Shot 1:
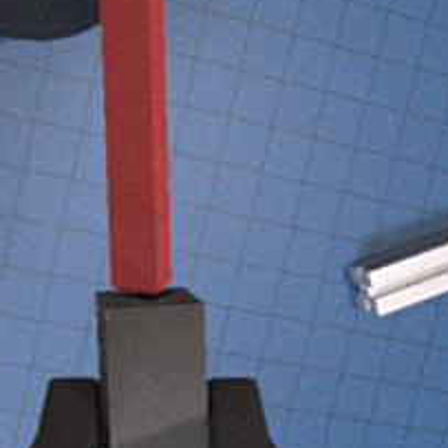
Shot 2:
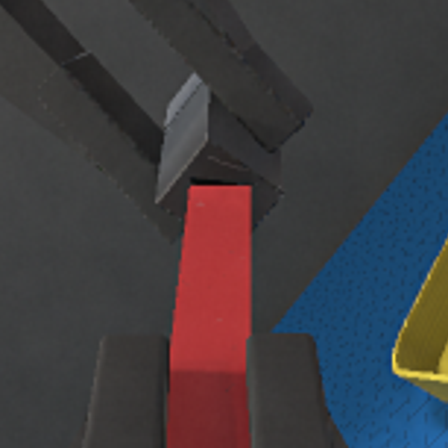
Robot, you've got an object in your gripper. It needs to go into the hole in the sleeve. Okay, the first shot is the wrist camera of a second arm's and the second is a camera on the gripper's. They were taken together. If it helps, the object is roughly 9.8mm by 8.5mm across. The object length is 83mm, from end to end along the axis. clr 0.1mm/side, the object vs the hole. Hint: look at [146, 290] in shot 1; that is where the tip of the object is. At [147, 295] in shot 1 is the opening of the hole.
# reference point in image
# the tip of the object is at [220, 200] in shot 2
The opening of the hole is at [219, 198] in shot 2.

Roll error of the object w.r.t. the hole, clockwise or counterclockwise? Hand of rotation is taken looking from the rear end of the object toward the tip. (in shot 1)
counterclockwise
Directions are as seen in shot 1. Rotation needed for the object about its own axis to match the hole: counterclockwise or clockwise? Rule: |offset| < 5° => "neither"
clockwise
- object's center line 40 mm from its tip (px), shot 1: [138, 17]
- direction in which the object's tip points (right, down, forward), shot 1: [0.03, 0.99, 0.14]
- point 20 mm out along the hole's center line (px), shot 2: [219, 249]
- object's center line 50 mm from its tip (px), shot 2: [212, 343]
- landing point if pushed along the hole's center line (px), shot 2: [220, 198]
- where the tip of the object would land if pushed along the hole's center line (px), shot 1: [147, 295]
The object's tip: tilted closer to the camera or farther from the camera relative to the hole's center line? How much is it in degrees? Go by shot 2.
farther, 1°
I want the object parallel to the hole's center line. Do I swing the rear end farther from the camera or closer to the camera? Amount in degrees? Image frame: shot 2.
farther, 1°
